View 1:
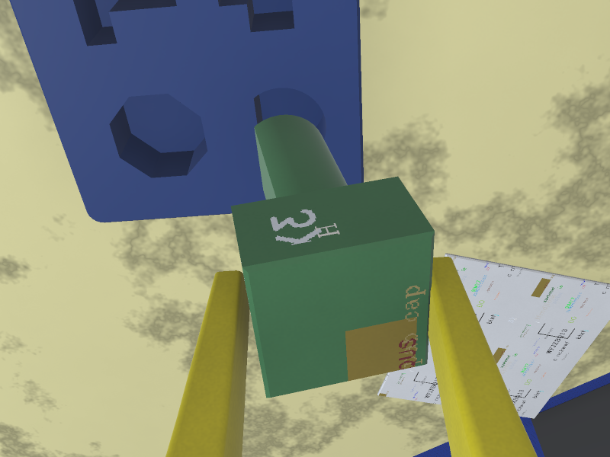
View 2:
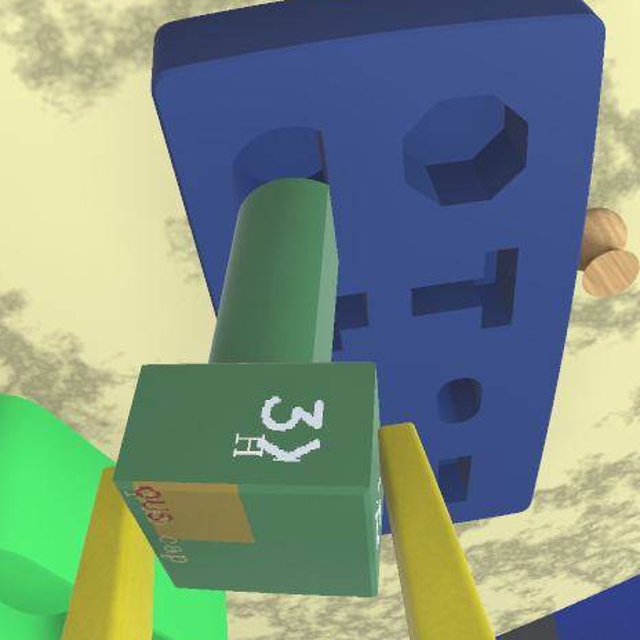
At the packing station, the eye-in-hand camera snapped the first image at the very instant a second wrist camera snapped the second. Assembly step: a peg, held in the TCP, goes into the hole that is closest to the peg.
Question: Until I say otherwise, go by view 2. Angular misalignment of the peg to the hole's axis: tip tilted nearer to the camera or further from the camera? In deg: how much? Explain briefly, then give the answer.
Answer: If it were straight, the peg would be seen about 39° from end-on
It's seen about 41° from end-on
Its tail end leans 41 - 39 = 2° further from the camera, so its tip points nearer to the camera
Final answer: 2 degrees nearer
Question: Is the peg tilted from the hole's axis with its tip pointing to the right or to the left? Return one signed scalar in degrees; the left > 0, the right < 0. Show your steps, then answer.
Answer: Tip at [298, 226]
50 mm back along its center line: [277, 392]
If it were straight, that would be at [325, 385]
The difference has a component of 48.6 px to the left
At about 5.04 px/mm, that's 48.6 / 5.04 = 9.6 mm
Its tail end leans asin(9.6 / 50) = 11° that way, so its tip points to the right
Final answer: -11
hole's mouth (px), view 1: [283, 128]
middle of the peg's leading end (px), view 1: [283, 155]
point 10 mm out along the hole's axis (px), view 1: [282, 141]
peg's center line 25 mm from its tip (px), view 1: [296, 191]
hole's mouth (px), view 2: [291, 177]
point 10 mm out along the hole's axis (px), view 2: [295, 200]
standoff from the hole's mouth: 20.2 mm
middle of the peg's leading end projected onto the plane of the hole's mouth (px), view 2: [290, 178]
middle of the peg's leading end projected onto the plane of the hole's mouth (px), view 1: [284, 128]
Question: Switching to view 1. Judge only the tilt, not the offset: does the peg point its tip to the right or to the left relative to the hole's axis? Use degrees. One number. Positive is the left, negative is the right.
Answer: 11
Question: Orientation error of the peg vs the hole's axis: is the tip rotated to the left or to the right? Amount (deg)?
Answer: 11 degrees left
